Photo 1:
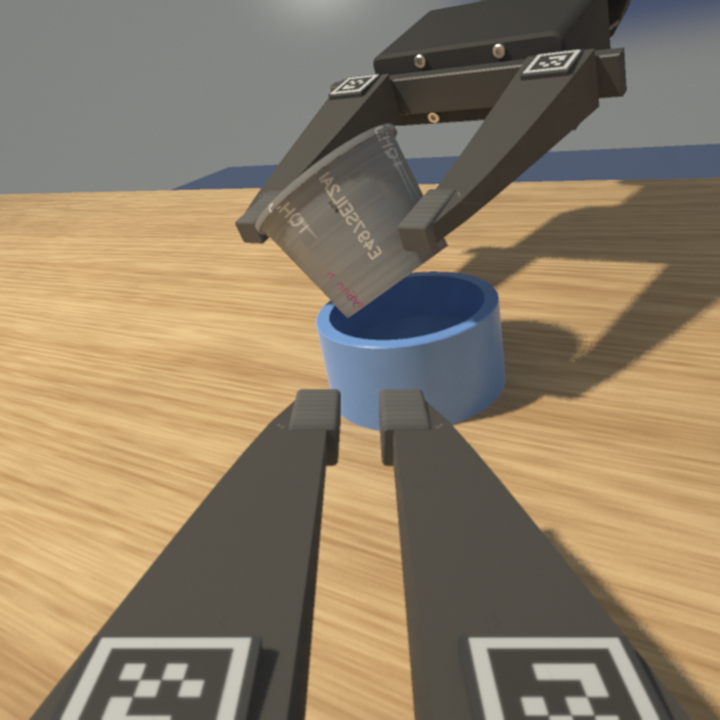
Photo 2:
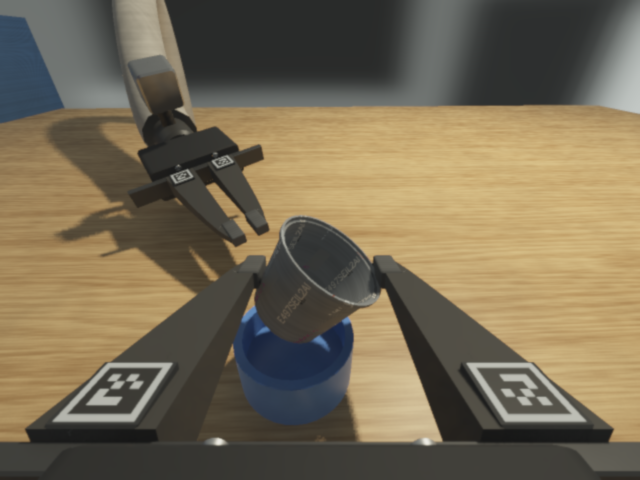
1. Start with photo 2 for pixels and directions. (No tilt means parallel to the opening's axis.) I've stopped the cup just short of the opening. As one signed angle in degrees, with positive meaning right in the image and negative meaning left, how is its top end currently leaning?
33°
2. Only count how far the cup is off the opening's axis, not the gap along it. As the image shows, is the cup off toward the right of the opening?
No
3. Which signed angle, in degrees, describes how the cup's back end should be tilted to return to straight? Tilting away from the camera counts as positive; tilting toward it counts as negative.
+5°
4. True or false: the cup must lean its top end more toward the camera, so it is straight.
False
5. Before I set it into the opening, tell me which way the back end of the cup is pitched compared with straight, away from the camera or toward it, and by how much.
Toward the camera by 5°
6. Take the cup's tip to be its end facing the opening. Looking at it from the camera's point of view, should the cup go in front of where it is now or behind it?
front
